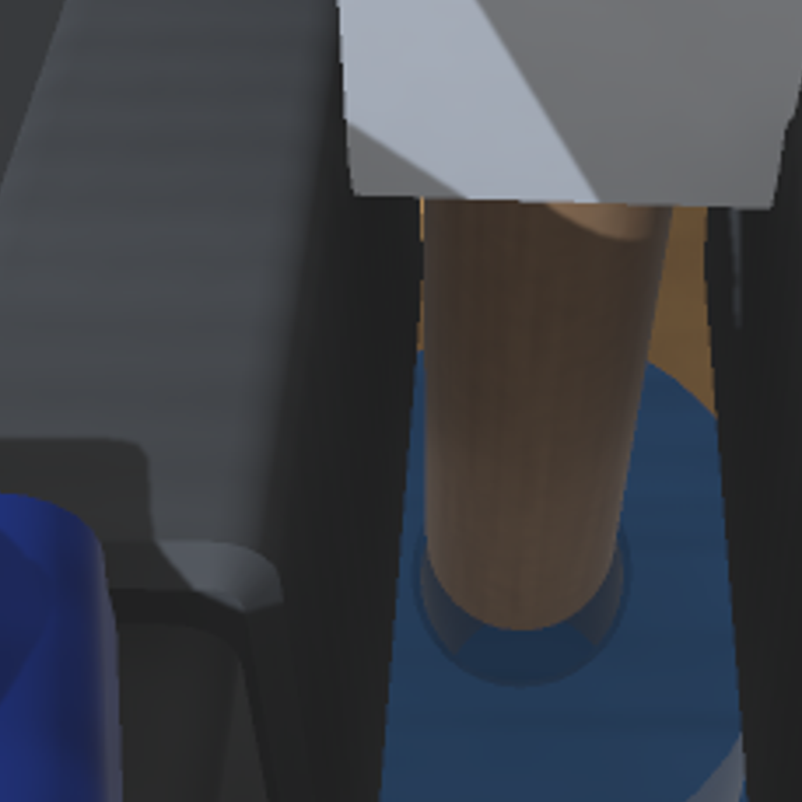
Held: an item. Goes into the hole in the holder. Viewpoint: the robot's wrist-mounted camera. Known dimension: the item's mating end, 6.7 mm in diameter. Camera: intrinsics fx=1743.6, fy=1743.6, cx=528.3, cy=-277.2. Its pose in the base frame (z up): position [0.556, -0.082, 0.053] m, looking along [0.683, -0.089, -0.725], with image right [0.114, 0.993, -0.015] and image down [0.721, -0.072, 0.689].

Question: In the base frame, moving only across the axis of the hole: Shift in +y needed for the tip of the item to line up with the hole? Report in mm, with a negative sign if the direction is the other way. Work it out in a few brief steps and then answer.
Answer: Move right ≈ 0.0 mm, along [0.10, 0.99, -0.06]
Move away from the camera ≈ -0.6 mm, along [-0.01, -0.06, -1.00]
y: 0.0 × 0.99 + -0.6 × -0.06 = 0.0 mm
Answer: 0.0
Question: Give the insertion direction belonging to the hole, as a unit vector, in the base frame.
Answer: [0.99, -0.10, 0.00]
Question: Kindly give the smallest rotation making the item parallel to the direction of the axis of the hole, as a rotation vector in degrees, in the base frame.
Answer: [0, 0, 3]
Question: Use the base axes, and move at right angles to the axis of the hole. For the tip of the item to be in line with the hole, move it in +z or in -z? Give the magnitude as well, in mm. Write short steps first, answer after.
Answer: Move right ≈ 0.0 mm, along [0.10, 0.99, -0.06]
Move away from the camera ≈ -0.6 mm, along [-0.01, -0.06, -1.00]
z: 0.0 × -0.06 + -0.6 × -1.0 = 0.6 mm
Answer: +z, 0.6 mm
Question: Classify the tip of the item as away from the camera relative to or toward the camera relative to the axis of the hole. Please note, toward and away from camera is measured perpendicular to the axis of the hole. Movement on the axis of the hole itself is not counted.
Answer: away
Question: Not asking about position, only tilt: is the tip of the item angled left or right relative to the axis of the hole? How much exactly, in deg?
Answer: left, 3°
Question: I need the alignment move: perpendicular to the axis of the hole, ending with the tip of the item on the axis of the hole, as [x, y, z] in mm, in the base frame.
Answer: [0.0, 0.0, 0.6]
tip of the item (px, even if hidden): [520, 536]
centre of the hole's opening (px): [521, 567]
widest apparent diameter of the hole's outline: 211 px
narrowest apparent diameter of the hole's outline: 202 px
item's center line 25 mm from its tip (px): [552, 139]
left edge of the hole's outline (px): [420, 573]
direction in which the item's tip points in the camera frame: [-0.04, 0.73, 0.69]
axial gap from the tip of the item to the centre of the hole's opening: 1.2 mm
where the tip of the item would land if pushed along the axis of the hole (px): [520, 549]
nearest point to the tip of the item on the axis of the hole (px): [521, 554]
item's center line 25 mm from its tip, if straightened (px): [503, 141]
